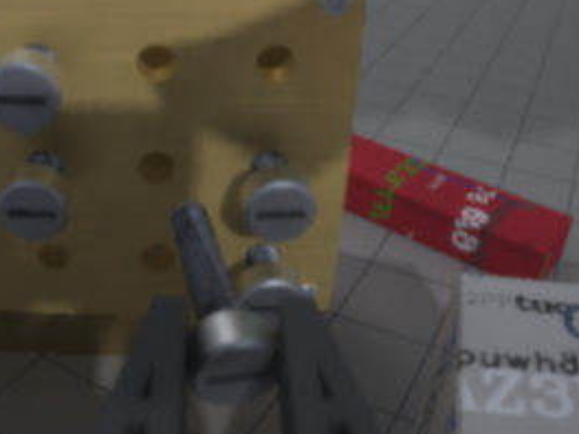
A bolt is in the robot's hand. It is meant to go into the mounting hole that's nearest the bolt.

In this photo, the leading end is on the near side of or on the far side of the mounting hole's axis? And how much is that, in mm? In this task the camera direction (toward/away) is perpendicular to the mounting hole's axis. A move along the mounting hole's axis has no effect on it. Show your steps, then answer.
Leading end at (188, 215), mounting hole at (156, 168)
Gap along the axis ≈ 12.3 mm
Pushed straight in, it lands at (186, 176)
Its miss has a component of 7.9 px to the far side
Scale that way ≈ 5.05 px/mm
Offset = 7.9 / 5.05 = 1.6 mm
Answer: 1.6 mm to the far side
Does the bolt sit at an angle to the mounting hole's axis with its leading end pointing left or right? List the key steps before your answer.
Leading end at (188, 215)
30 mm back along its center line: (229, 348)
If it were straight, that would be at (196, 349)
The difference has a component of 32.8 px right
At about 8.21 px/mm, that's 32.8 / 8.21 = 4.0 mm
Its rear end leans asin(4.0 / 30) = 8° that way, so its leading end points left
Answer: Left
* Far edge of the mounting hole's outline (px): (157, 184)
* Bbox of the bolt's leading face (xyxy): [170, 200, 206, 230]
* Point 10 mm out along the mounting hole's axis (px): (156, 199)
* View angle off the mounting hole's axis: 30°
